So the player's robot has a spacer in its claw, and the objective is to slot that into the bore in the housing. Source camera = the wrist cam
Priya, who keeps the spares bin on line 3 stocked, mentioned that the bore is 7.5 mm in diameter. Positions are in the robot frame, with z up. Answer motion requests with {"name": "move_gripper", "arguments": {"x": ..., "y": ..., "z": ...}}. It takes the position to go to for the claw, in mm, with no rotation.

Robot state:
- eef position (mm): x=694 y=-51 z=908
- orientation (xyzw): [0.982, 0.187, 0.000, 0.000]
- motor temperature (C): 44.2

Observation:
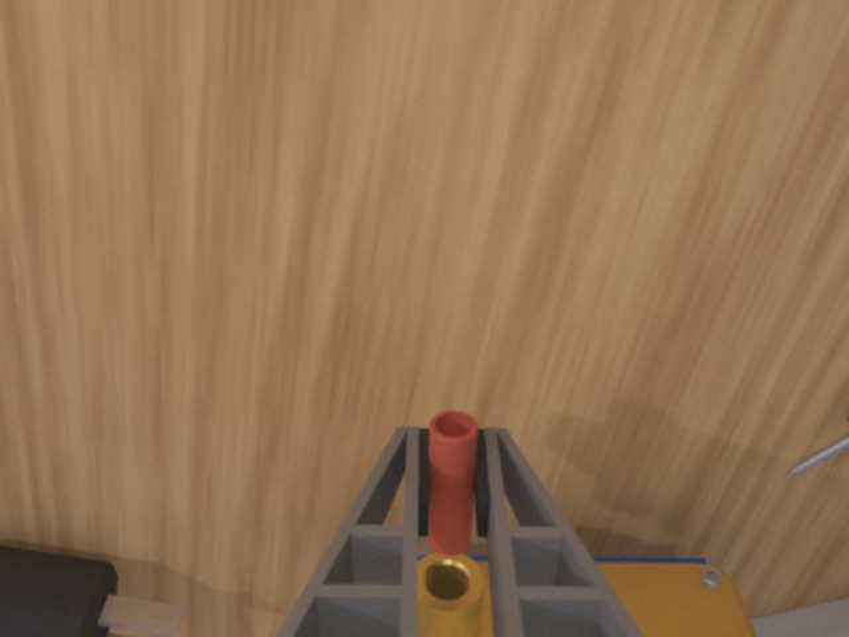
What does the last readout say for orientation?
[0.982, 0.187, 0.000, 0.000]
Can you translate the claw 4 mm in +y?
{"name": "move_gripper", "arguments": {"x": 694, "y": -47, "z": 908}}
